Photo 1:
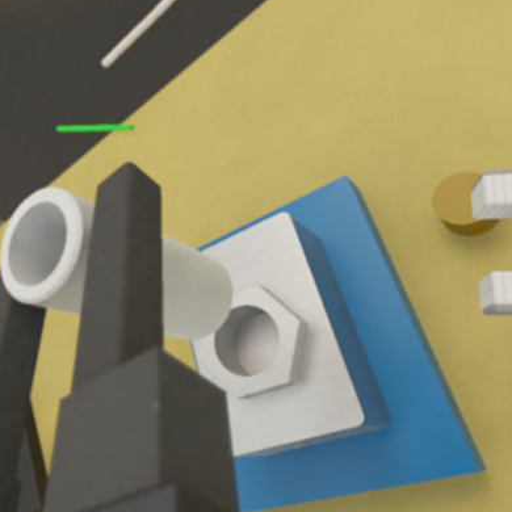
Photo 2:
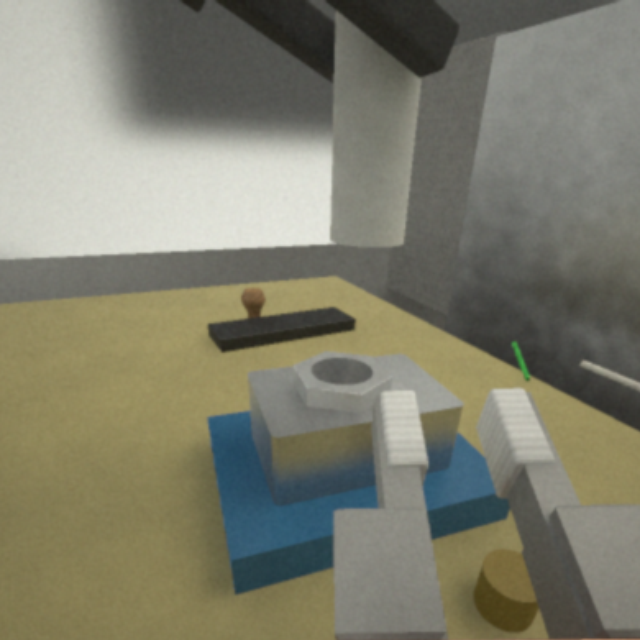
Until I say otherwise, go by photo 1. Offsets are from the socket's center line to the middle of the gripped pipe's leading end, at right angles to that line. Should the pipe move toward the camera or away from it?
away
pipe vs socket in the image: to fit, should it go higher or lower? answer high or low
low
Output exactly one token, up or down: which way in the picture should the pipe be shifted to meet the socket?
down
